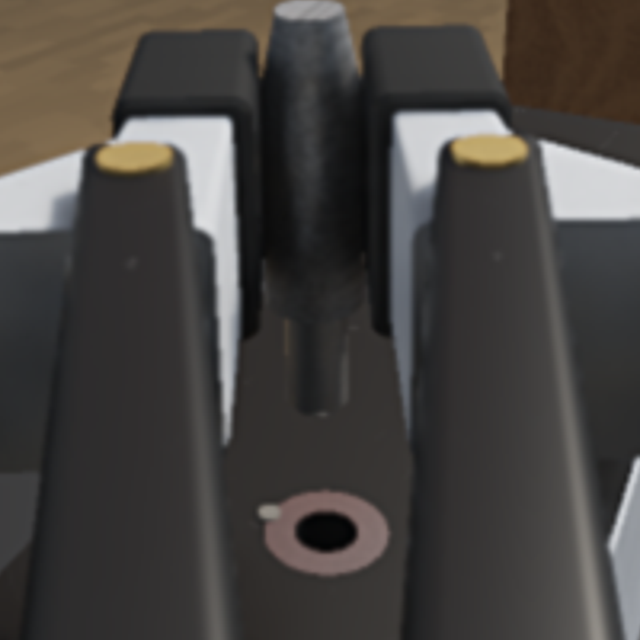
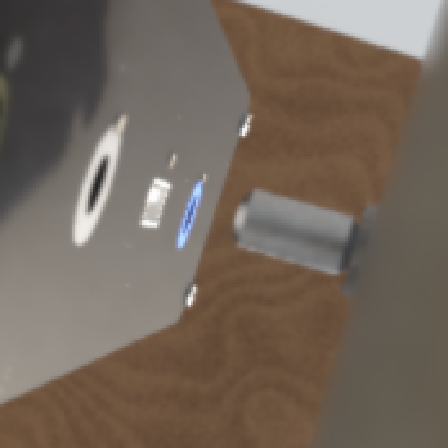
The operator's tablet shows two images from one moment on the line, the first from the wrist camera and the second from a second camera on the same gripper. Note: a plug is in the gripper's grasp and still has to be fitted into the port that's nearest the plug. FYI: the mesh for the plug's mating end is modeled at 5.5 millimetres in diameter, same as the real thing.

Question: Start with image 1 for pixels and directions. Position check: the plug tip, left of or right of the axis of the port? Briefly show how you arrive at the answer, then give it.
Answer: Tip at (317, 404), port at (326, 531)
Gap along the axis ≈ 13.4 mm
Pushed straight in, it lands at (315, 525)
Its miss has a component of 11.5 px left
Scale that way ≈ 10.62 px/mm
Offset = 11.5 / 10.62 = 1.1 mm
Answer: left

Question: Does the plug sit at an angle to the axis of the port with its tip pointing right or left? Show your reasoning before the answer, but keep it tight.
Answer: Tip at (317, 404)
30 mm back along its center line: (311, 96)
If it were straight, that would be at (323, 95)
The difference has a component of 12.0 px left
At about 12.1 px/mm, that's 12.0 / 12.1 = 1.0 mm
Its rear end leans asin(1.0 / 30) = 2° that way, so its tip points right
Answer: right
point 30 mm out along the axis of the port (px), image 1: (332, 245)
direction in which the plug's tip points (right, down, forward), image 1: [0.02, 0.93, 0.36]
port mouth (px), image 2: (97, 184)
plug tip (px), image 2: (238, 215)
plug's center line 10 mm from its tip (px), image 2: (343, 245)
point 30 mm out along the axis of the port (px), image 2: (406, 283)
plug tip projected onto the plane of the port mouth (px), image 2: (102, 171)
